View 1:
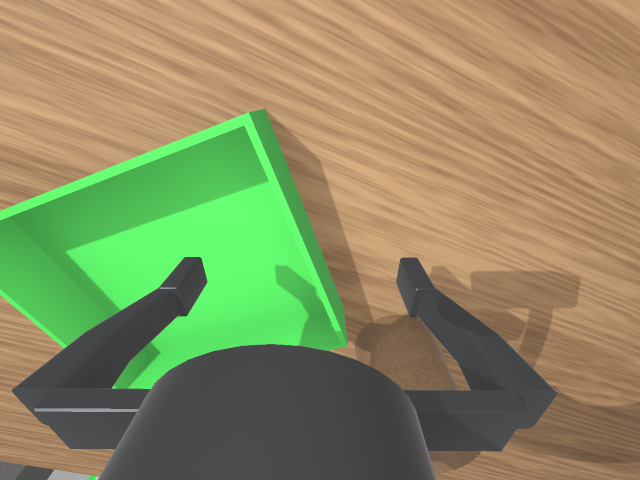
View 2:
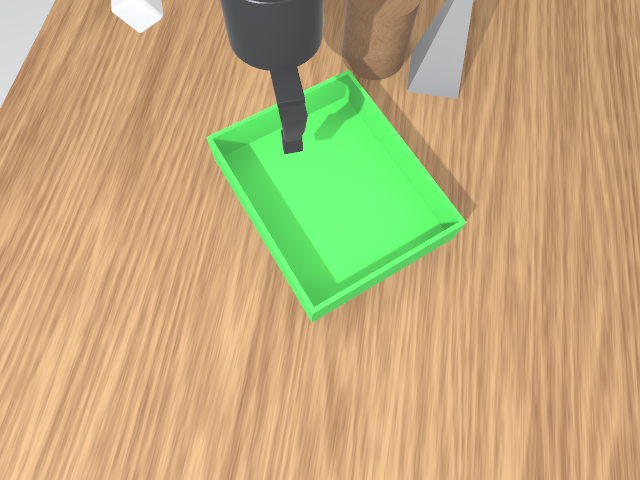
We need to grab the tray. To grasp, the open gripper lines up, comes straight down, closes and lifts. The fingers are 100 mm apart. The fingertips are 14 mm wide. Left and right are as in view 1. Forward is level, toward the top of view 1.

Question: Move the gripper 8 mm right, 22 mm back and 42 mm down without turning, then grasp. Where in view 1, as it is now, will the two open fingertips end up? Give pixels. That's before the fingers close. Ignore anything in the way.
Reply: (245, 260) and (388, 261)

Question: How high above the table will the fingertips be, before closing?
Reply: 6 mm

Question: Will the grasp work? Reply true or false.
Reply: true

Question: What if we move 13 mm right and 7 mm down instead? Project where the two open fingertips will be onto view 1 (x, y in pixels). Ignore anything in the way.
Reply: (234, 263) and (419, 263)

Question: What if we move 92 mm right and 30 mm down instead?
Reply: (372, 241) and (534, 242)

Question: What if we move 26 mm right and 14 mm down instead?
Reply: (259, 255) and (436, 256)

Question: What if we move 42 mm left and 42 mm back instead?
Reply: (149, 327) and (316, 328)
